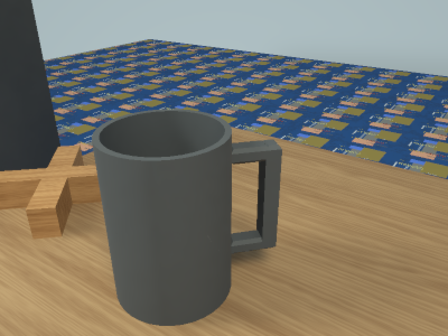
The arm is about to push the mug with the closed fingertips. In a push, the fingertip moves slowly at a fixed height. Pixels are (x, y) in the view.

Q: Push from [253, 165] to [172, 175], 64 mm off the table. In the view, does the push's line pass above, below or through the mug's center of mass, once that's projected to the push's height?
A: Above it

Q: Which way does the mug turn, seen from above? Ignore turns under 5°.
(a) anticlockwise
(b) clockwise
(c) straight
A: a
